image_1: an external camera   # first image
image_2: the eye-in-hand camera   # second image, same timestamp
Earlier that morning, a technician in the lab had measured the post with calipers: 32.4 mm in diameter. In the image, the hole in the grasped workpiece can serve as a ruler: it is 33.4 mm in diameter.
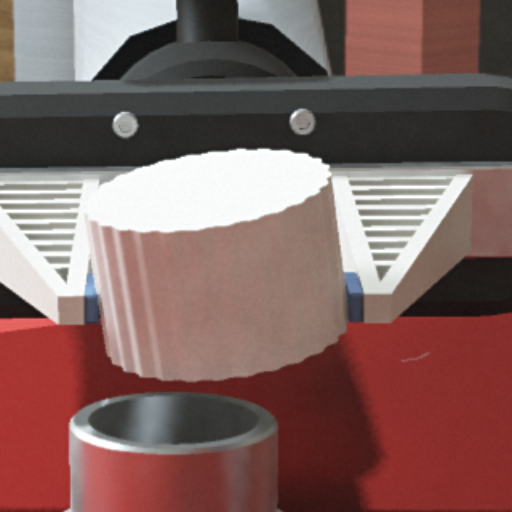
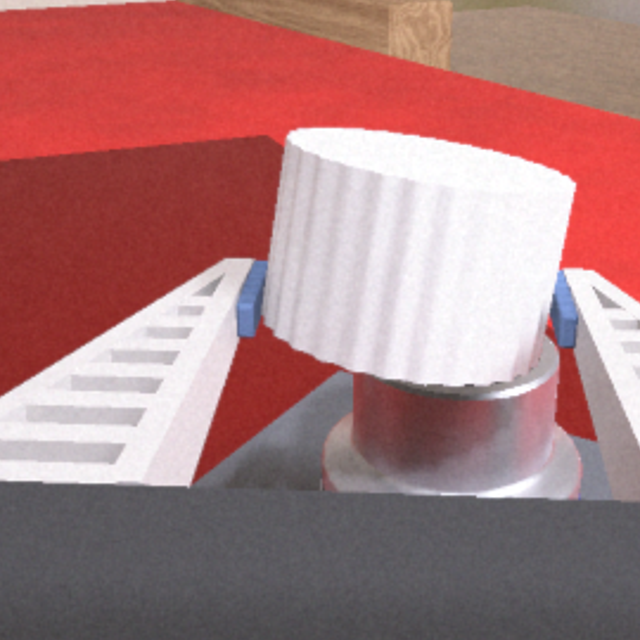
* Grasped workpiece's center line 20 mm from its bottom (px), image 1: (209, 216)
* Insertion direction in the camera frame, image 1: [0.03, 0.97, 0.23]
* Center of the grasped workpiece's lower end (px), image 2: (401, 329)
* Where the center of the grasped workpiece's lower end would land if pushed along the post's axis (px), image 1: (226, 391)

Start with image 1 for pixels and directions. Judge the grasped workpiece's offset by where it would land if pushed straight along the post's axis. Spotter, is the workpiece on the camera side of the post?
No

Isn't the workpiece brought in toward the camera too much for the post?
No
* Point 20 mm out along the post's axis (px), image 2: (462, 226)

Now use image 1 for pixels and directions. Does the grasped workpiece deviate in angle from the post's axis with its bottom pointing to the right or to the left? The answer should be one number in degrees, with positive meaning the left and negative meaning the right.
-8

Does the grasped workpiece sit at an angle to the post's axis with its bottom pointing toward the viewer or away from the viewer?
Away
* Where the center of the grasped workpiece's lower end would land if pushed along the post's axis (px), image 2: (399, 392)
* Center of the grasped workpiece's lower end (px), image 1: (226, 332)
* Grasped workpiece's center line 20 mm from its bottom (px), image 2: (425, 191)
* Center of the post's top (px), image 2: (456, 346)
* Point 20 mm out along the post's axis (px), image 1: (172, 294)
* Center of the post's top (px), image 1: (172, 419)

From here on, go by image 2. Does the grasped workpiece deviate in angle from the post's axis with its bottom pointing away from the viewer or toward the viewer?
Toward

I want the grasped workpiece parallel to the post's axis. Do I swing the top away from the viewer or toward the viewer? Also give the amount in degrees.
Toward, 7°

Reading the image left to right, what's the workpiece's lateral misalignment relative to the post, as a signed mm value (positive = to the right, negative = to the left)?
-8.3 mm

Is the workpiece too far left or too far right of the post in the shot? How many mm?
Left, 8.3 mm
